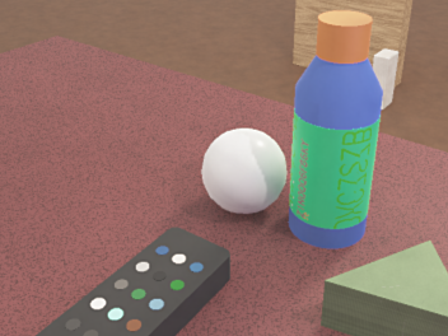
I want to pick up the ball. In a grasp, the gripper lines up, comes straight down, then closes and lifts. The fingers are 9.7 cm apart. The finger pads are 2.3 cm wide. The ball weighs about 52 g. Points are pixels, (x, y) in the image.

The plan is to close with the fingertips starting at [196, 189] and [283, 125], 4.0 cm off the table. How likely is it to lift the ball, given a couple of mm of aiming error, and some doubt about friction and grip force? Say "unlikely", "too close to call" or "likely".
too close to call
